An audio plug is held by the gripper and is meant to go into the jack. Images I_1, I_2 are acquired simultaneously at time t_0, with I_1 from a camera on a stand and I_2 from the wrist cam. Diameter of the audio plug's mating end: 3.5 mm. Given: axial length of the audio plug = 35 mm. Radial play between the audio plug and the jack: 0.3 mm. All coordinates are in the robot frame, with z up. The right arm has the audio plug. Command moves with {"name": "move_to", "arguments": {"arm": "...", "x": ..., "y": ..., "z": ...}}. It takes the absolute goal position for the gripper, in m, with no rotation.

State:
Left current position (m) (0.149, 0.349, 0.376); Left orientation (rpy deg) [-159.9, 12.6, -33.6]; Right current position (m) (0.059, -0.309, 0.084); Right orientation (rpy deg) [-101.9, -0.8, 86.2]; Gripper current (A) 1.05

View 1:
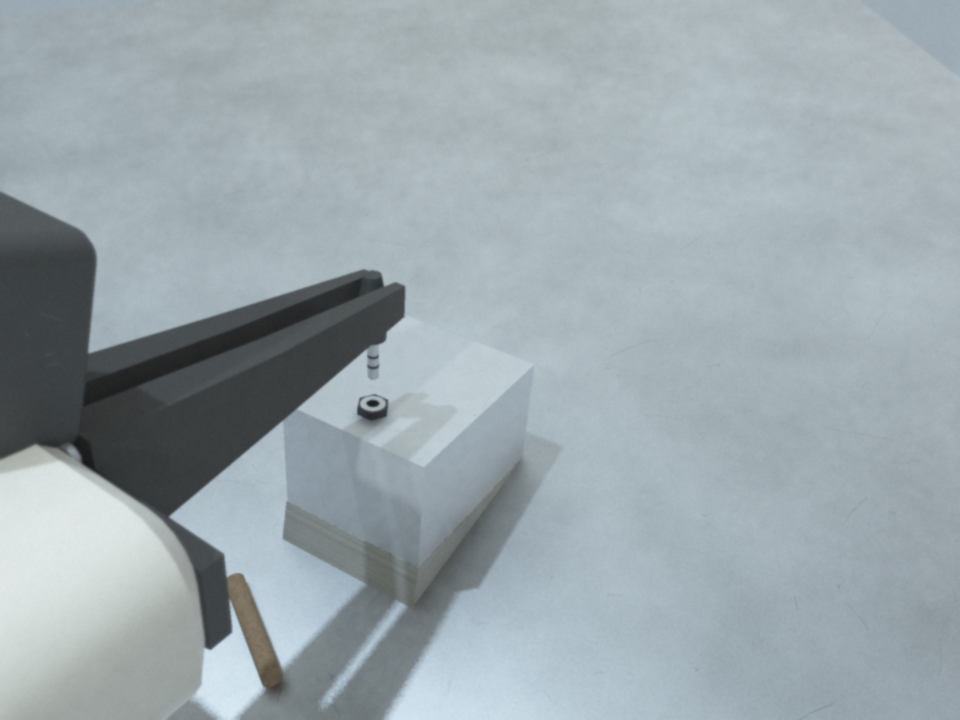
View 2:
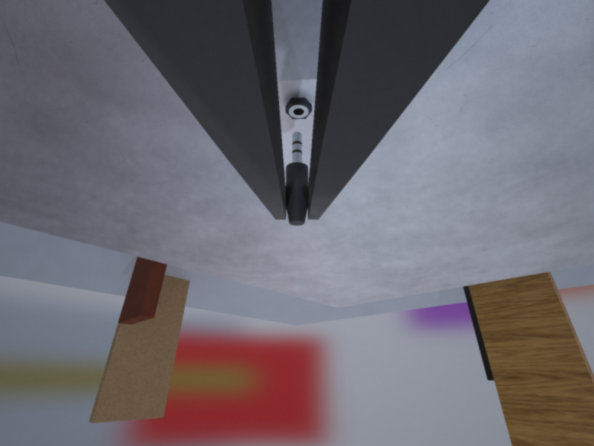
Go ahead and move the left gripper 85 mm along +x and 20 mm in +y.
{"name": "move_to", "arguments": {"arm": "left", "x": 0.234, "y": 0.369, "z": 0.376}}
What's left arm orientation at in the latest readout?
[-159.9, 12.6, -33.6]
